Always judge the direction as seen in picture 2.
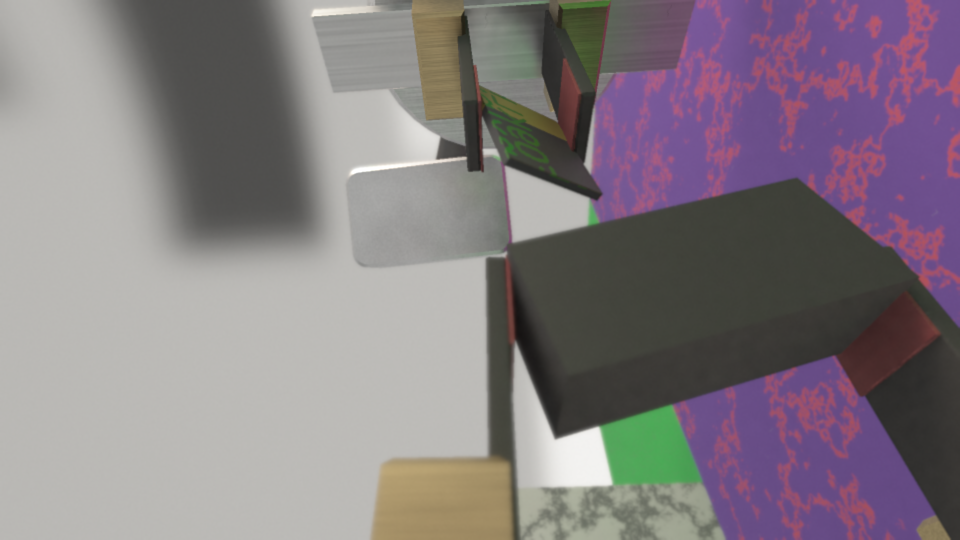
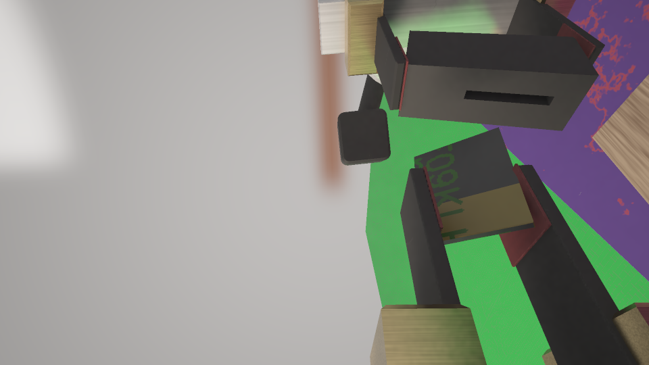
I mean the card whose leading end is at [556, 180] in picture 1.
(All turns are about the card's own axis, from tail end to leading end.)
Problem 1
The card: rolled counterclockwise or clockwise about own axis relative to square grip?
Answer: Counterclockwise
